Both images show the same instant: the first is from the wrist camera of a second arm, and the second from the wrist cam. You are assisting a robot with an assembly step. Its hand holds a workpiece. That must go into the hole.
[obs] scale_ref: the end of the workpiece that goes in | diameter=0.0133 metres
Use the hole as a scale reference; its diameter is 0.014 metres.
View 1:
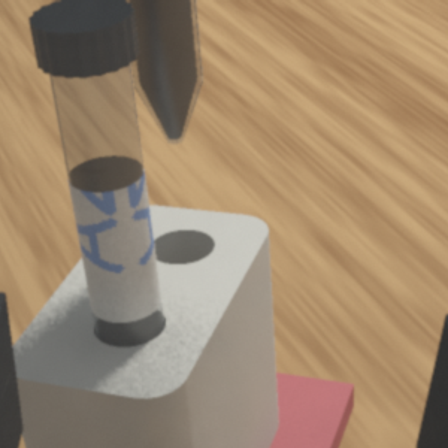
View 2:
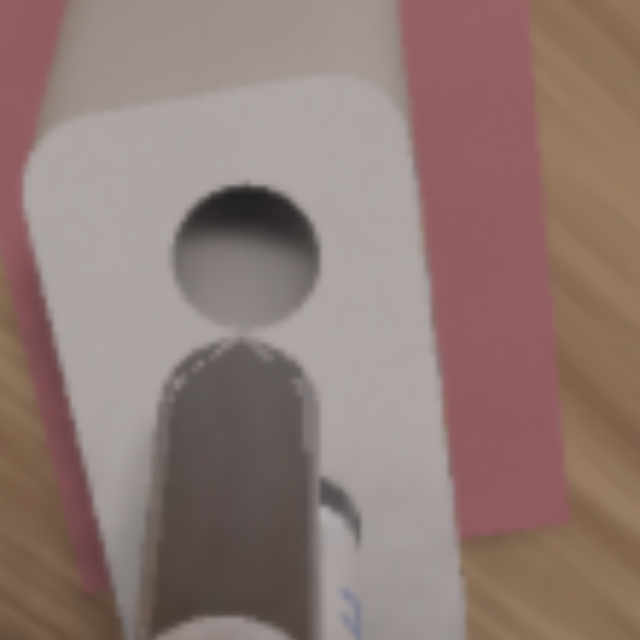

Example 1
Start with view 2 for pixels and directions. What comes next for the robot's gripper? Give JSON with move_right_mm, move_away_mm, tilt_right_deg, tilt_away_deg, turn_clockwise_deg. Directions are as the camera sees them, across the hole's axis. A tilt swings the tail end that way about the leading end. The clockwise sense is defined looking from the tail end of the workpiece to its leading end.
{"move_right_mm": 0.0, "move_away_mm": 1.7, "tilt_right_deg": 0, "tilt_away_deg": 0, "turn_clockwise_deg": 0}
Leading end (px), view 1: (175, 140)
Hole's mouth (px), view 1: (182, 246)
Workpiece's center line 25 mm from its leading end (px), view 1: (161, 16)
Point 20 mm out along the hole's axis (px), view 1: (172, 161)
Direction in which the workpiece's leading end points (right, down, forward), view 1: [0.07, 0.78, 0.62]
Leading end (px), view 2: (241, 353)
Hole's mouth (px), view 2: (246, 259)
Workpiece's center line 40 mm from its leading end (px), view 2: (230, 594)
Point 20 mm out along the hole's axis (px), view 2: (241, 351)
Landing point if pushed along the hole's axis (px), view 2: (247, 241)
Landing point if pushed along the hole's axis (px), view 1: (186, 242)
